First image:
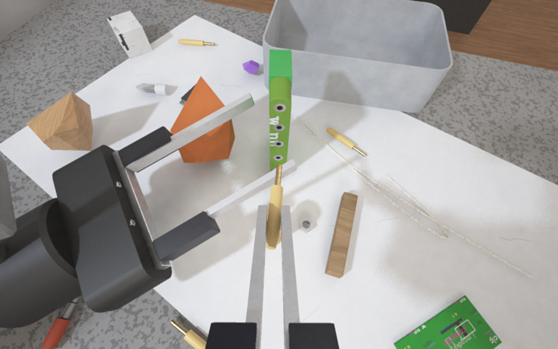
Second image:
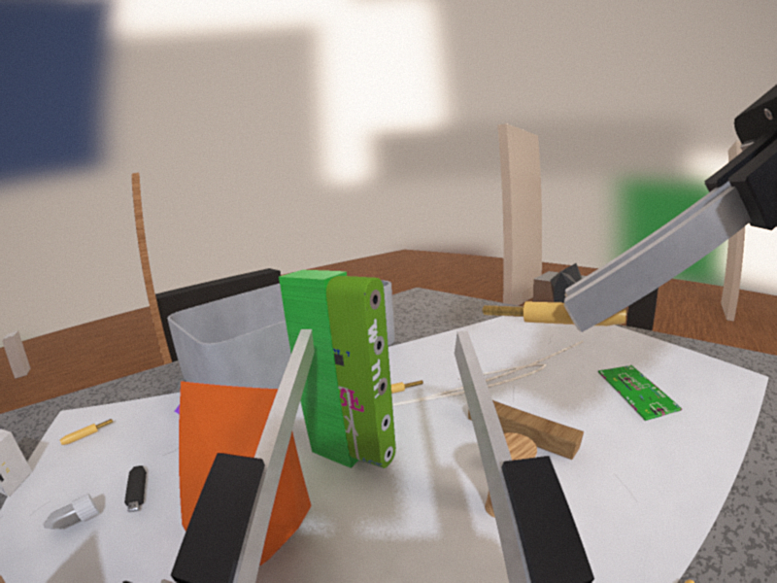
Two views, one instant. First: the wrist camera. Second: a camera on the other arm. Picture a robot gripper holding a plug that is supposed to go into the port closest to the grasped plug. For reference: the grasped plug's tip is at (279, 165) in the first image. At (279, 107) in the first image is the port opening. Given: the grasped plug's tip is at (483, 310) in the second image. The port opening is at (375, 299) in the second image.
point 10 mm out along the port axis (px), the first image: (279, 117)
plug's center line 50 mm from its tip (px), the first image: (272, 235)
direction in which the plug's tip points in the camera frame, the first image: [0.09, -0.83, 0.55]
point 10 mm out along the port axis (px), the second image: (393, 301)
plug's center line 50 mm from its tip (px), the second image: (605, 315)
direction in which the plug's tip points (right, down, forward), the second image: [-0.81, -0.02, 0.58]
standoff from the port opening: 52.5 mm
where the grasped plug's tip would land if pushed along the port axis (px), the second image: (375, 300)
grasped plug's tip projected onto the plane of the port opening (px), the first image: (279, 108)

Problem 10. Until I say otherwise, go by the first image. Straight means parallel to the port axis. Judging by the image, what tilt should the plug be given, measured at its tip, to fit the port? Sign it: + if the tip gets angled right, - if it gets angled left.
-5°

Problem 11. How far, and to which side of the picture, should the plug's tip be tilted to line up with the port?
5° to the left

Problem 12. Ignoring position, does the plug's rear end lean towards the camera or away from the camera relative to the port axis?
towards

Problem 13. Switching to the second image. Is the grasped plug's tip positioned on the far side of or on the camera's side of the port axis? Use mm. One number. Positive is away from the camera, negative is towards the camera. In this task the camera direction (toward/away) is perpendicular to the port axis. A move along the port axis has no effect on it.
-0.2

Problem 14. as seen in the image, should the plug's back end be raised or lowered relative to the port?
it should be lowered.

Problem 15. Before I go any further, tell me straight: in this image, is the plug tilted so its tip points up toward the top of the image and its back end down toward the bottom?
No
